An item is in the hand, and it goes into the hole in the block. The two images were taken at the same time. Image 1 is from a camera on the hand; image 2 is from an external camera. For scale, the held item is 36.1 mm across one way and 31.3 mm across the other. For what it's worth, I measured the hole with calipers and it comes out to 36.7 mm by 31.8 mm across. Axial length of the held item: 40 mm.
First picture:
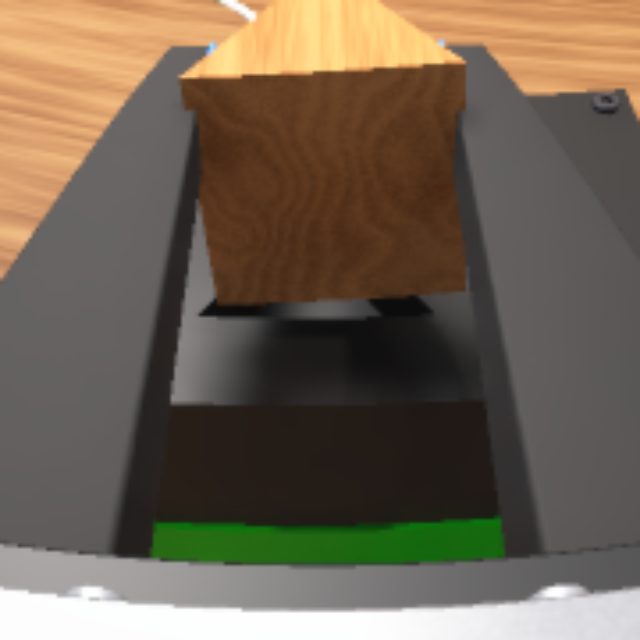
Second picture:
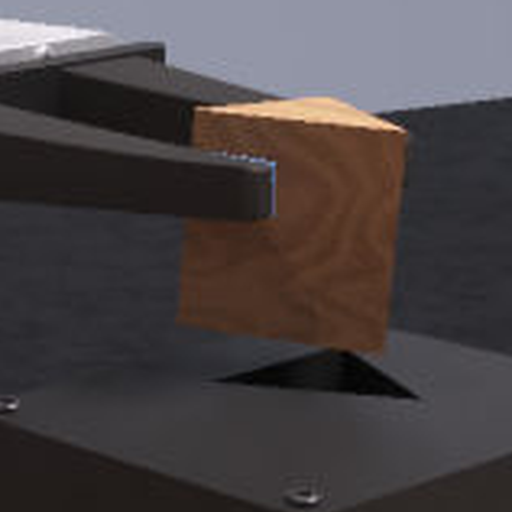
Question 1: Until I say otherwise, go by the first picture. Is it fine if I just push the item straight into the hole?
Not yet. Tilt the item's upper end 4 deg right and 3 deg to the near side, pivoting on its leading end. Move the item 0.0039 m left and 0.0049 m to the far side. Then guide it straight in.
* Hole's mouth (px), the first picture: (315, 270)
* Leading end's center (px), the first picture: (340, 253)
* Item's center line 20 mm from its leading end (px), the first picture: (332, 151)
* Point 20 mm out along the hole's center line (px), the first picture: (314, 179)
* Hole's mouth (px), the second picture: (324, 375)
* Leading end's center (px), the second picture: (288, 327)
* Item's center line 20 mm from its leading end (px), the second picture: (298, 221)
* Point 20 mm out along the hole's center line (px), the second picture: (325, 269)
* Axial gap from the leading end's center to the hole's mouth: 0.0088 m
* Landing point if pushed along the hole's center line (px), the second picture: (288, 373)
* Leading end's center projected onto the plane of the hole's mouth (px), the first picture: (340, 291)
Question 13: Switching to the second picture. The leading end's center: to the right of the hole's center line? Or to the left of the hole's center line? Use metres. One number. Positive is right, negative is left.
-0.0062
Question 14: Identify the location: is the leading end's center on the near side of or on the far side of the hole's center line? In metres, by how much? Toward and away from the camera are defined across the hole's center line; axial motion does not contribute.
0.0001 m to the far side
